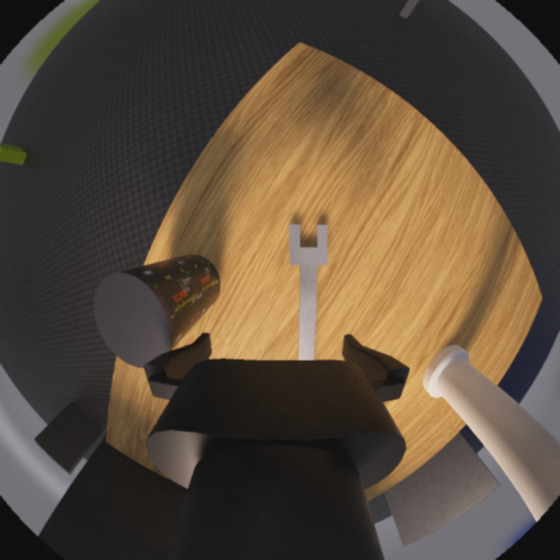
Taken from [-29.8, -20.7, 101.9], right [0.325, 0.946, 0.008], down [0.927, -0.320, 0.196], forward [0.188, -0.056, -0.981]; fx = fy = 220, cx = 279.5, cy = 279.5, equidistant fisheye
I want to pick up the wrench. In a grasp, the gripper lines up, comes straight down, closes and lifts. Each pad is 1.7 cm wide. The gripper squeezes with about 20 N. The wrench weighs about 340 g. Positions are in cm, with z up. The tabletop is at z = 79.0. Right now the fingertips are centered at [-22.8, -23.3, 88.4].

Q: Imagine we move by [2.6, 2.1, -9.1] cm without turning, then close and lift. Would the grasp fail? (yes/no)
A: no
